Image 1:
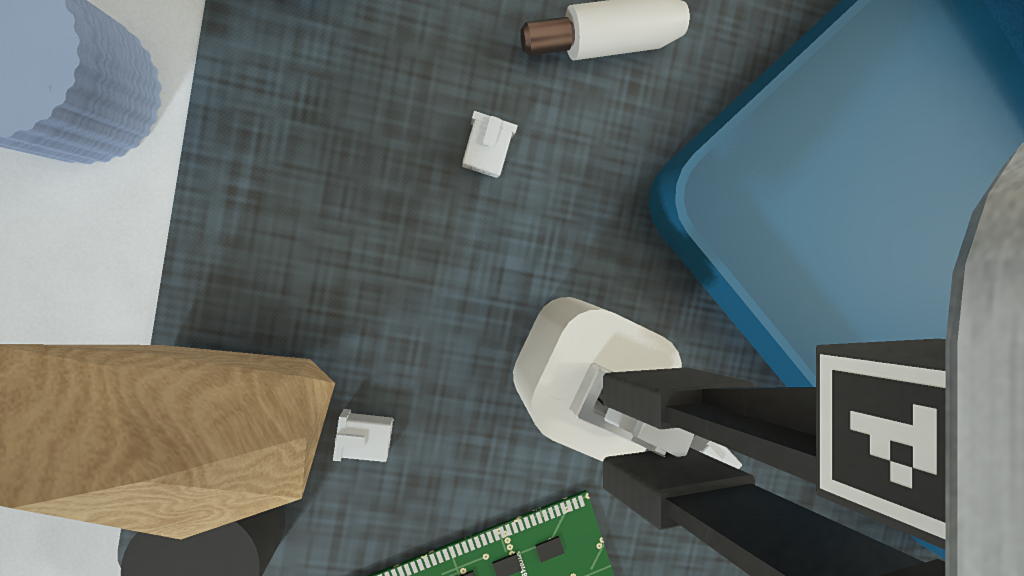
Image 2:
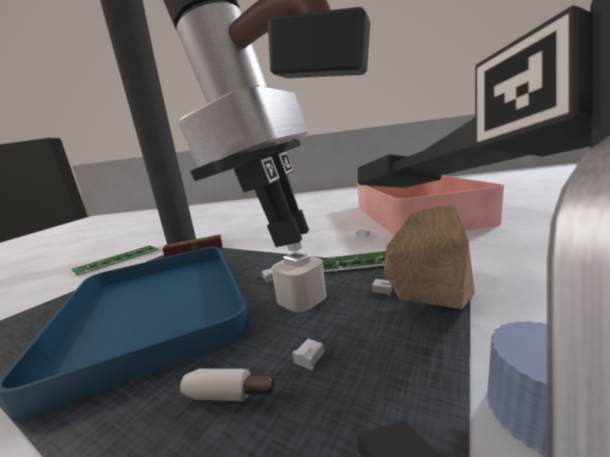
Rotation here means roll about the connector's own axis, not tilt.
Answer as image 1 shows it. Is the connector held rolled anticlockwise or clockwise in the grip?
clockwise

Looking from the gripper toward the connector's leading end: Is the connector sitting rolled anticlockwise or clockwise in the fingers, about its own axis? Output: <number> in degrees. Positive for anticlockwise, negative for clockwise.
-27

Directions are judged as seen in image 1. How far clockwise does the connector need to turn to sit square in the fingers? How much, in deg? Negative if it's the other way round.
-27
